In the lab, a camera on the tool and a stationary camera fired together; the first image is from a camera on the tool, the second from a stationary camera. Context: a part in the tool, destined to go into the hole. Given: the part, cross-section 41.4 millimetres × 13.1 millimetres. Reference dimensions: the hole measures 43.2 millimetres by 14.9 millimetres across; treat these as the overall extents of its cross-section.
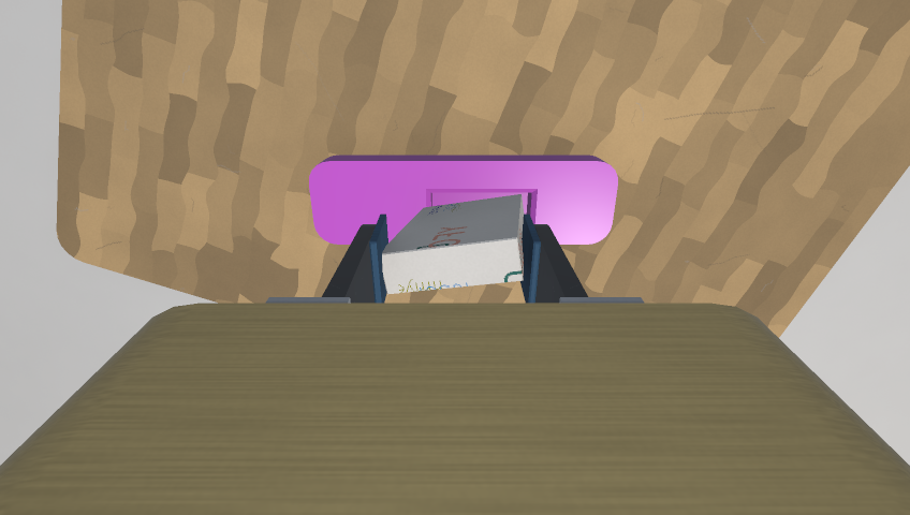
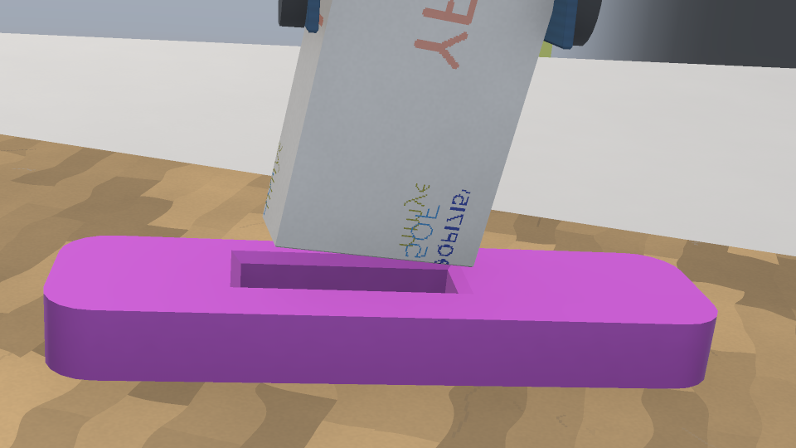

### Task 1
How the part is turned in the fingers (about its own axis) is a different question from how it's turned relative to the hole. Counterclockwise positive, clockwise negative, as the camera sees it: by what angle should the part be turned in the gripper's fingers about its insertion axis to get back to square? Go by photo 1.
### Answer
-9.9°
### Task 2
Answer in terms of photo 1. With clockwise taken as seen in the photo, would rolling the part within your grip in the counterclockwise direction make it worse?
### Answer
Yes
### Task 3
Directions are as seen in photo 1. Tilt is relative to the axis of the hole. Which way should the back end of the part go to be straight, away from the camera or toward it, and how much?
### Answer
Away from the camera, 4.9 degrees.
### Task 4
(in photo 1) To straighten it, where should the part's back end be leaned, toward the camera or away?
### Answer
It should be leaned away from the camera.
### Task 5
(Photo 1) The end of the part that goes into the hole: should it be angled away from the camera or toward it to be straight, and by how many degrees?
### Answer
Toward the camera, 4.9°
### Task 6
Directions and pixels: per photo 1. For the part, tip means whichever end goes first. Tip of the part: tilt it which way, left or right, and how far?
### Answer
8.3° to the left
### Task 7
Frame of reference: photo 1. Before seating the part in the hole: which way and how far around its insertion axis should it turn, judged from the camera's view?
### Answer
clockwise 10.2°
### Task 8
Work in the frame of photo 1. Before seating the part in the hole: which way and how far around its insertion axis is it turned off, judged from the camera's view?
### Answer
counterclockwise 10.2°
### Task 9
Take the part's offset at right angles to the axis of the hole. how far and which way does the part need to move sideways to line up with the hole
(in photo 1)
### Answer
3.4 mm right
